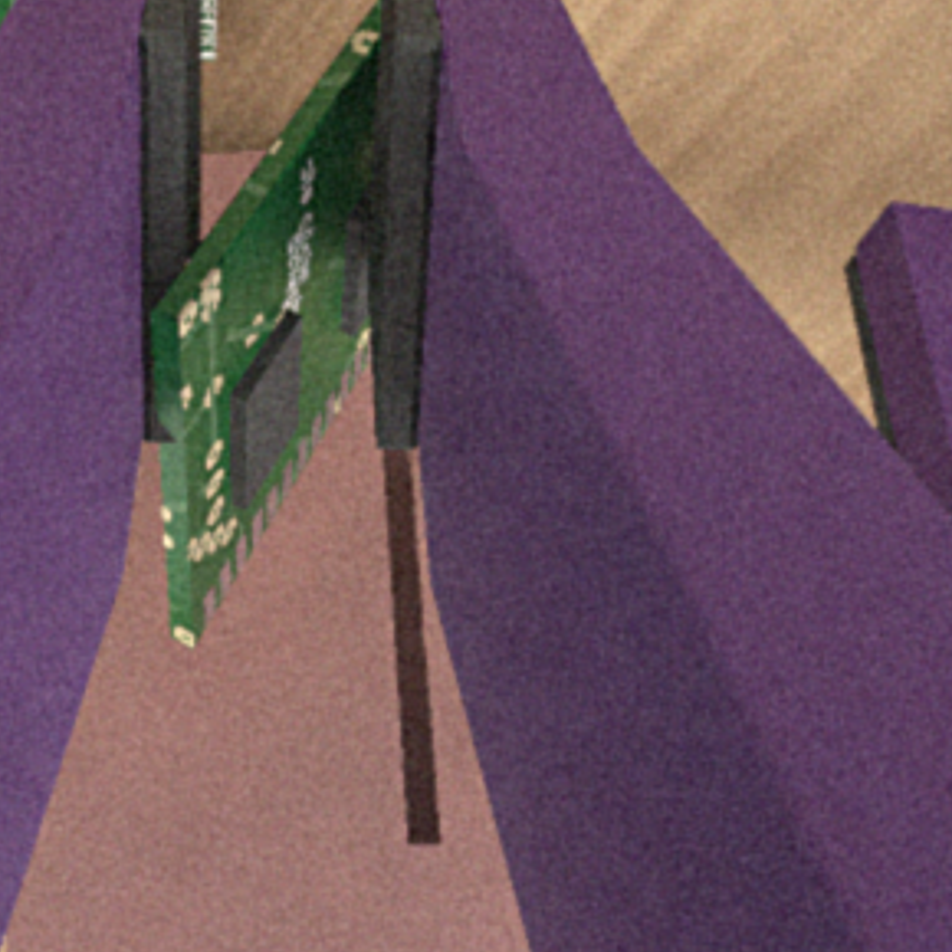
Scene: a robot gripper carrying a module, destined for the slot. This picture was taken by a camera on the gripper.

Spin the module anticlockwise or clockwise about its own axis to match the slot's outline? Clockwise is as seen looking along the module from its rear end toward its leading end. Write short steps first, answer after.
Across its leading end, its midline runs from [320, 397] to [341, 407]
Matched to the slot, that would run from [319, 402] to [343, 402]
So it's rolled about 29° clockwise
Final answer: Anticlockwise

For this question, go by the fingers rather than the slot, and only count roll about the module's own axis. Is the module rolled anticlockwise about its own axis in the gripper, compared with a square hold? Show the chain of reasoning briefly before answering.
Across its leading end, its midline runs from [320, 397] to [341, 407]
Square in the fingers, that would run from [319, 402] to [343, 402]
So it's rolled about 27° clockwise
Final answer: No

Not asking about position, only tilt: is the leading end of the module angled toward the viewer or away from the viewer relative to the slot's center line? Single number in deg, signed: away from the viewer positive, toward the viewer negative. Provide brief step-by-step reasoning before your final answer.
If it were straight, the module would be seen about 35° from end-on
It's seen about 34° from end-on
Its rear end leans 35 - 34 = 1° toward the viewer, so its leading end points away from the viewer
Final answer: 1

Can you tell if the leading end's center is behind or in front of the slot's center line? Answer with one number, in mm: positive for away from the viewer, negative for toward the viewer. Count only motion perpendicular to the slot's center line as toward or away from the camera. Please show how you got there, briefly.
Leading end at [331, 402], slot at [403, 555]
Gap along the axis ≈ 11.3 mm
Pushed straight in, it lands at [338, 493]
Its miss has a component of 64.4 px away from the viewer
Scale that way ≈ 12.52 px/mm
Offset = 64.4 / 12.52 = 5.1 mm
Final answer: 5.1

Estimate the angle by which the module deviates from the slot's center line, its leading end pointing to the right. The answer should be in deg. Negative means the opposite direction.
-5

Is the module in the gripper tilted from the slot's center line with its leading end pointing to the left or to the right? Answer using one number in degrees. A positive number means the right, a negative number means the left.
-5

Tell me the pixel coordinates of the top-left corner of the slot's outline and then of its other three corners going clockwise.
[373, 322], [400, 321], [441, 844], [407, 845]

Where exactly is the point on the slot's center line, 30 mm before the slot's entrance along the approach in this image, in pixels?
[394, 286]

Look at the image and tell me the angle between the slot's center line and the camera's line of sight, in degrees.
30

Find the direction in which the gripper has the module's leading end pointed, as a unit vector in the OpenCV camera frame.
[0.00, 0.69, 0.73]

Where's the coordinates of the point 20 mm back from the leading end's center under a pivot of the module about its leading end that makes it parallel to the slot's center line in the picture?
[316, 208]

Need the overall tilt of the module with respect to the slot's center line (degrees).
5
